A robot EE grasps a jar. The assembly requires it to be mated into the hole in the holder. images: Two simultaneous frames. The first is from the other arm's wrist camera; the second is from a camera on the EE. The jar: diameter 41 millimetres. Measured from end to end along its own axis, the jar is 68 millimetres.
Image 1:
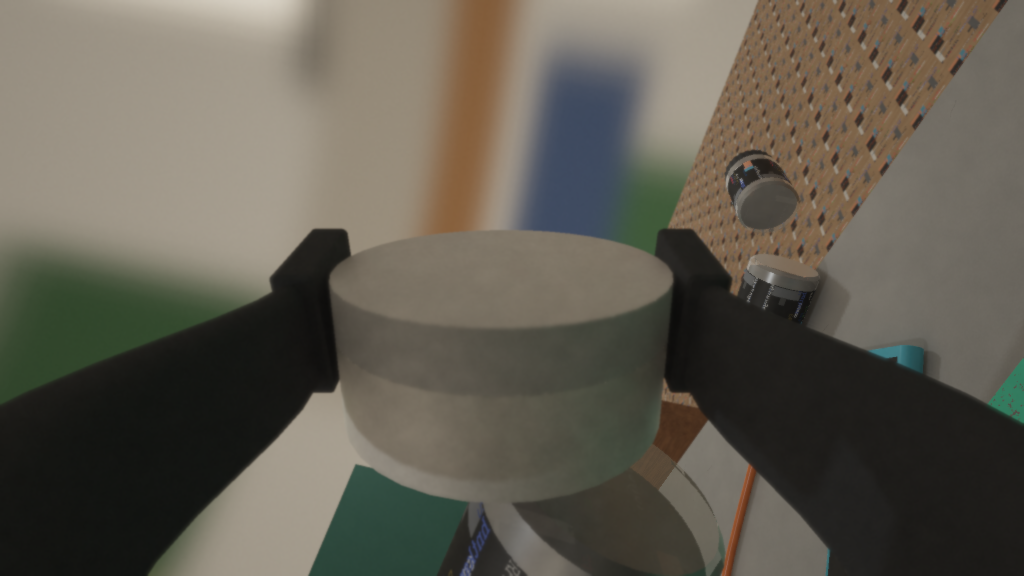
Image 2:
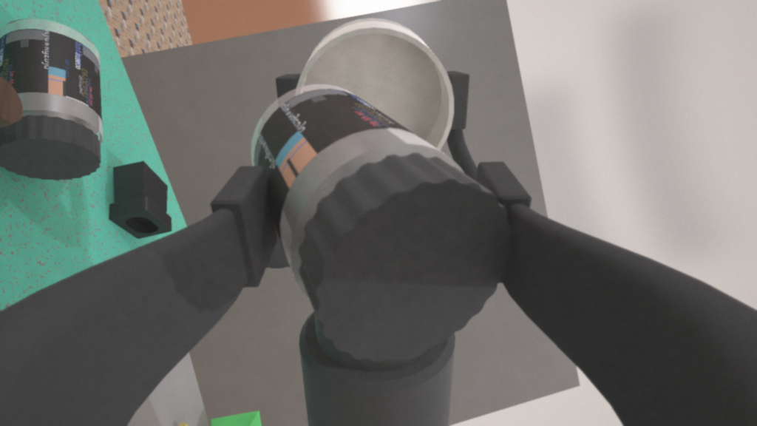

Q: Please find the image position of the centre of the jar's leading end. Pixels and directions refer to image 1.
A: [613, 477]
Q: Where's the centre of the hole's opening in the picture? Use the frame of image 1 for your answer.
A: [502, 397]
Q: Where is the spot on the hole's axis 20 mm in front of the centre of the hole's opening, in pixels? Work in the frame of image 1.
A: [503, 493]
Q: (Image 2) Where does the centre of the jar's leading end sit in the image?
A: [317, 149]
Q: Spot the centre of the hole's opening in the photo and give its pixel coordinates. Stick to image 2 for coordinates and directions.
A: [374, 114]
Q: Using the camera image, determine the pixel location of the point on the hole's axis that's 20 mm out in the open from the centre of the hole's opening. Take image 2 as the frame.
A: [377, 137]
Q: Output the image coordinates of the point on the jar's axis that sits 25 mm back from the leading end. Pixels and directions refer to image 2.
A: [343, 181]
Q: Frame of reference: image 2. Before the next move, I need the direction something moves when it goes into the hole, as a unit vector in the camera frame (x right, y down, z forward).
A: [-0.05, -0.53, 0.85]
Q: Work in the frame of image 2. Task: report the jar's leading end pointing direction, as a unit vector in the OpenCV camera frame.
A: [-0.39, -0.46, 0.79]
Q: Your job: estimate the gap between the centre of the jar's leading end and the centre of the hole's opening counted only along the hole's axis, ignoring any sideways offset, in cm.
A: 1.09
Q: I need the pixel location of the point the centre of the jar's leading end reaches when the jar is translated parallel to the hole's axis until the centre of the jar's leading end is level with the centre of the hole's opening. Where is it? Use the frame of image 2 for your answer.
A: [320, 136]
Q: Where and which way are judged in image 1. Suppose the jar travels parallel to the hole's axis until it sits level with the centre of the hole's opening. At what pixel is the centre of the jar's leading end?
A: [617, 420]
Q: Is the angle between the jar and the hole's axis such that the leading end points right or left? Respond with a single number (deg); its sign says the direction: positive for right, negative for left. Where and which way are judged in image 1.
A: 21
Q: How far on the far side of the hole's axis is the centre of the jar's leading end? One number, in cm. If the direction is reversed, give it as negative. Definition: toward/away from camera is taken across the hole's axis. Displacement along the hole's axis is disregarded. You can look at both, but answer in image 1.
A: -0.54
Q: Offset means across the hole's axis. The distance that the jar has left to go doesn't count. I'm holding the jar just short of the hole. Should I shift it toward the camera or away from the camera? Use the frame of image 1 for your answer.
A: I should shift it away from the camera.
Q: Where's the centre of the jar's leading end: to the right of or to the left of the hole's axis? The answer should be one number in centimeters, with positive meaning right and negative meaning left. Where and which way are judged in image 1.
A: 1.91
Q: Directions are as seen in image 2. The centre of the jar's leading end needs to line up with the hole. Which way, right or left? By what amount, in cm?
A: 1.77 cm right
